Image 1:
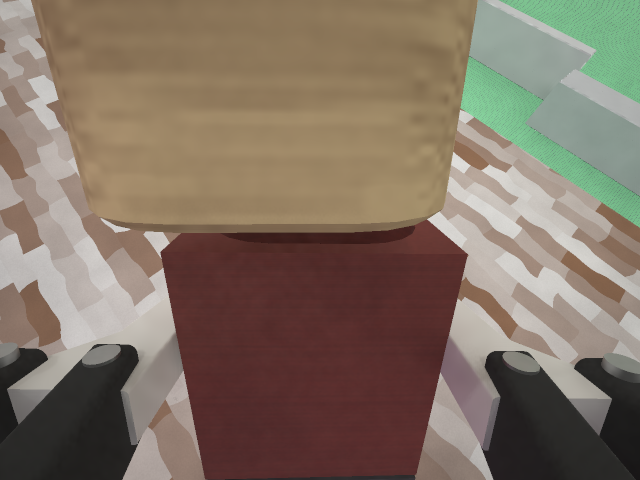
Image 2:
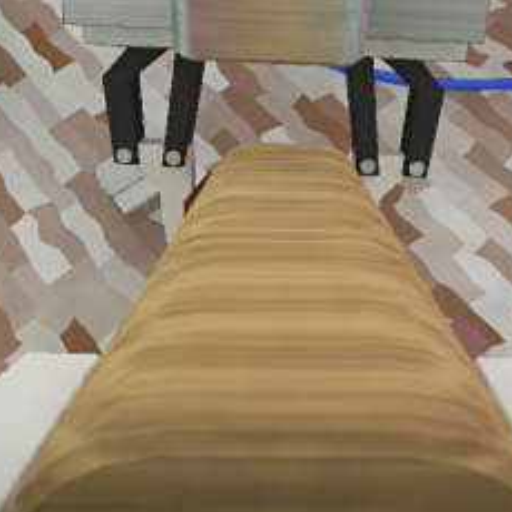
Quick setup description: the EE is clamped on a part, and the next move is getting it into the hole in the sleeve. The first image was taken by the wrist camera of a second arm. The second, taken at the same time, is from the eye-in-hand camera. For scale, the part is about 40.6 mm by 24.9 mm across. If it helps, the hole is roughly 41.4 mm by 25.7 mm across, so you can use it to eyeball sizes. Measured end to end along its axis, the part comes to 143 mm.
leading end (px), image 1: (277, 203)
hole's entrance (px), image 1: (315, 219)
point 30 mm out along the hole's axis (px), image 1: (318, 55)
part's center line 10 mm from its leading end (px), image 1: (273, 117)
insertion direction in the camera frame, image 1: [-0.02, 0.93, 0.38]
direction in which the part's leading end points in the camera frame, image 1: [-0.01, 0.93, 0.36]
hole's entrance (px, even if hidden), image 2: (266, 257)
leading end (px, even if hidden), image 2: (285, 187)
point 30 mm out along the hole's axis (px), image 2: (262, 290)
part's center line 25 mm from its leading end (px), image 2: (285, 208)
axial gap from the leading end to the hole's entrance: 0.98 cm
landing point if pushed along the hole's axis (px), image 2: (285, 181)
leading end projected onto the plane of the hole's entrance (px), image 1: (279, 271)

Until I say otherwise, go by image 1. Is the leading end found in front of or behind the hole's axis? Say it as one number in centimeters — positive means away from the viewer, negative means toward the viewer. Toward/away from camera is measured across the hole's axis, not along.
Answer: -2.29

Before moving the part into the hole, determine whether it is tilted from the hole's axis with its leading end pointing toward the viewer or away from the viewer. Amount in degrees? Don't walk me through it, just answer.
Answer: 1° toward
